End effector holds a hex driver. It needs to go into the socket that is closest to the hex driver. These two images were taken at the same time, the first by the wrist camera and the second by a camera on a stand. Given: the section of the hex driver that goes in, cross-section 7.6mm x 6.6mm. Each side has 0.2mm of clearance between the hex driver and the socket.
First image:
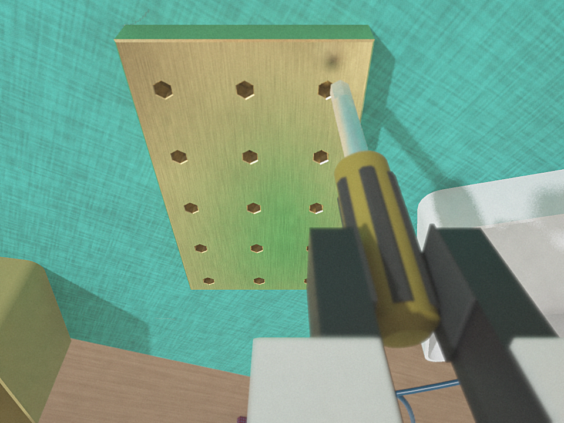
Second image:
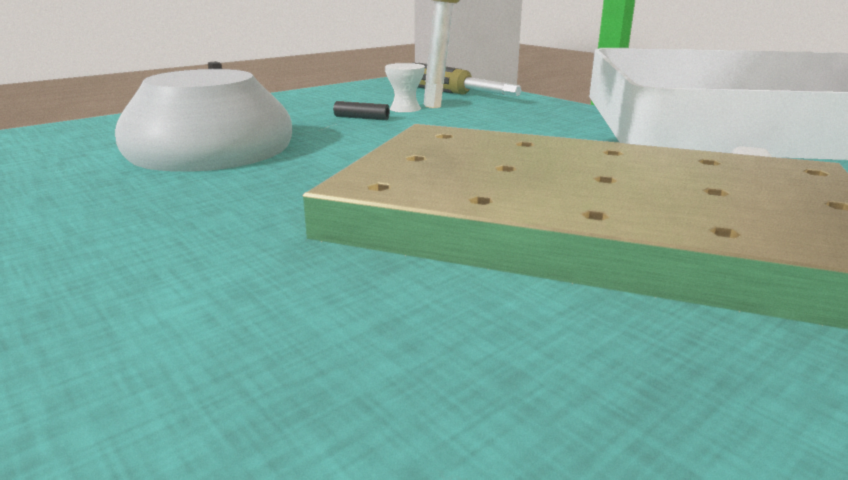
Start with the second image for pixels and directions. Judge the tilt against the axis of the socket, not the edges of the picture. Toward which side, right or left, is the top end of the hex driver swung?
right
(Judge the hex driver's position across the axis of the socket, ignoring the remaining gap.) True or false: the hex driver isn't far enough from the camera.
False
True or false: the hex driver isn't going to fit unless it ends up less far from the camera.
True
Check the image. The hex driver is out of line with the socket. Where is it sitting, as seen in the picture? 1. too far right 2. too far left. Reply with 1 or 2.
2
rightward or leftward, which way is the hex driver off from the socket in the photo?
leftward
